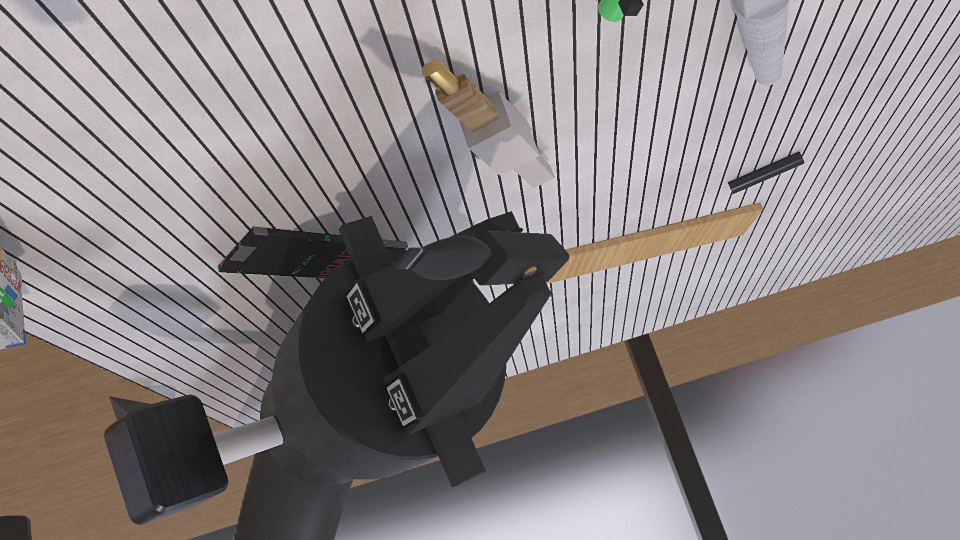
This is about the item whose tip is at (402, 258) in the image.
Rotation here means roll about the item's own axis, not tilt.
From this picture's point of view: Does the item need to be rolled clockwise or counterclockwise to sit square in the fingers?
clockwise

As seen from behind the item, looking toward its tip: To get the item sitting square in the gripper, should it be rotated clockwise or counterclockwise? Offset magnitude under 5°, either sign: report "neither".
counterclockwise
